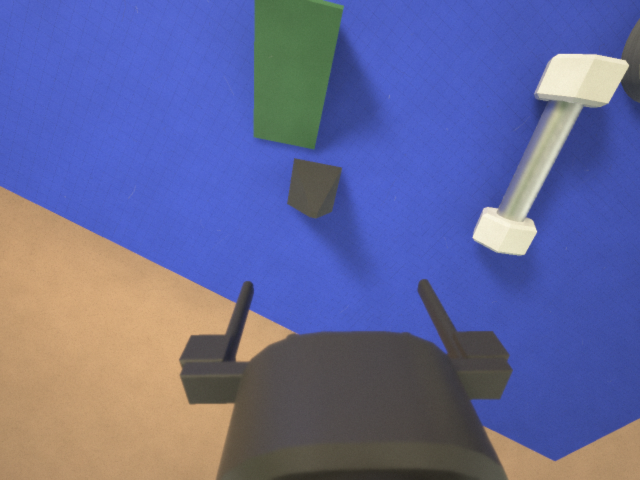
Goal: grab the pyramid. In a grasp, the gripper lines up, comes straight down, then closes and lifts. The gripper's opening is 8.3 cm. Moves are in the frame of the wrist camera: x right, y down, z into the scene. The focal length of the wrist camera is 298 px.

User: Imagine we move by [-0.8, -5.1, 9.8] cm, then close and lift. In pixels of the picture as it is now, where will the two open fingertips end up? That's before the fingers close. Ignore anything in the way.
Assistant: [270, 208] and [370, 207]

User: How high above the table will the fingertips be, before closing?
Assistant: 5.0 cm

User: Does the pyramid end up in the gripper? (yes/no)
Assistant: yes

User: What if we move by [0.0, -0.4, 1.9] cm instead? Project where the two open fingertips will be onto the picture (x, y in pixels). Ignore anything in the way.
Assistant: [261, 275] and [406, 273]

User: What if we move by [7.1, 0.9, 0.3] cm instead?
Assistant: [392, 303] and [551, 302]

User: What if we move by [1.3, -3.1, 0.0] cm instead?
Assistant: [279, 226] and [442, 225]
